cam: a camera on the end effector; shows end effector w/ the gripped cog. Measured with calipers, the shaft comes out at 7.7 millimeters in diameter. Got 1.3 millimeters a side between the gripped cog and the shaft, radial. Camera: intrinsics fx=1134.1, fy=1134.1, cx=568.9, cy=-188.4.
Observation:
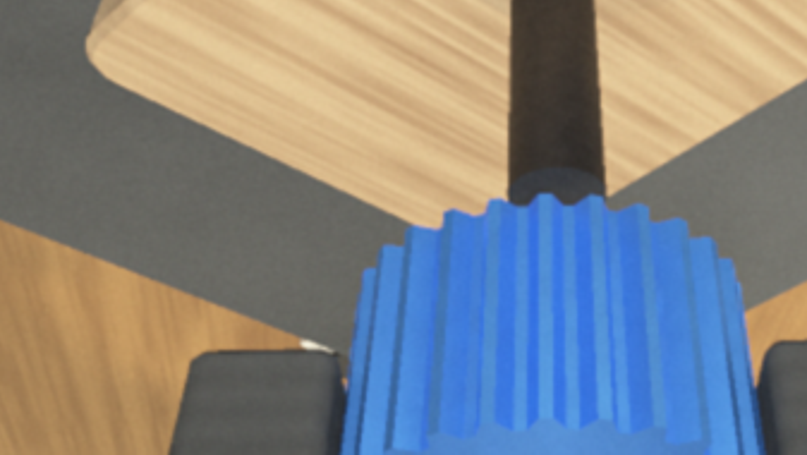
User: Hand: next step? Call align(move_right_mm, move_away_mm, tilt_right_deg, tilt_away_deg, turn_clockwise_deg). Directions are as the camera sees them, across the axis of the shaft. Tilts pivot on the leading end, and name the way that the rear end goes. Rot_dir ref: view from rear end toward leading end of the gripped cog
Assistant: align(0.7, 0.1, 0, 0, 0)
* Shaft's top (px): x=557, y=196
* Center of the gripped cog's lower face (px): x=550, y=303
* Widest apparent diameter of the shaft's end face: 99 px
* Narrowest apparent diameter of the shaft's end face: 57 px
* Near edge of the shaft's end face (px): x=556, y=167
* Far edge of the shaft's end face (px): x=557, y=224
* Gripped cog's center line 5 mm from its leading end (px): x=550, y=373
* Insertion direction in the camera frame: [-0.03, -0.62, 0.78]
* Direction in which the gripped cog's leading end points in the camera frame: [-0.02, -0.62, 0.79]
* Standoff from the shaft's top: 8.6 mm
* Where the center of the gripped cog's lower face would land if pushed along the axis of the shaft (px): x=548, y=195
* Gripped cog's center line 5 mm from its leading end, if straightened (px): x=551, y=374
